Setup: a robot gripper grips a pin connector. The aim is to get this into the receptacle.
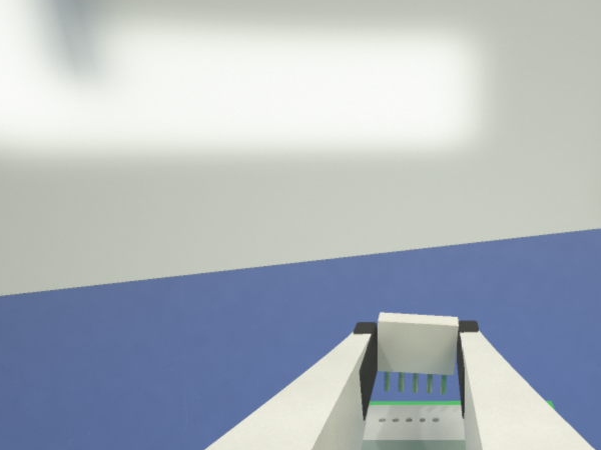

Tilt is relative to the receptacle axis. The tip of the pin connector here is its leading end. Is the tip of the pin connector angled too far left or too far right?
Too far left
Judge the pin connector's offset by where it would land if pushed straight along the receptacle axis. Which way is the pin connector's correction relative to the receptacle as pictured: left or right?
Left
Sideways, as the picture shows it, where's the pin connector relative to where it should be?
Too far right
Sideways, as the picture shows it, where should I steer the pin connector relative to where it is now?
Further left
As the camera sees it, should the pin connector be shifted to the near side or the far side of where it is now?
the far side
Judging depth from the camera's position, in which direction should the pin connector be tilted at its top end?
Away from the camera's position
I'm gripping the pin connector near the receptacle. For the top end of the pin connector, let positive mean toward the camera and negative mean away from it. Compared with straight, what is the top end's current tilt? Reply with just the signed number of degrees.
7
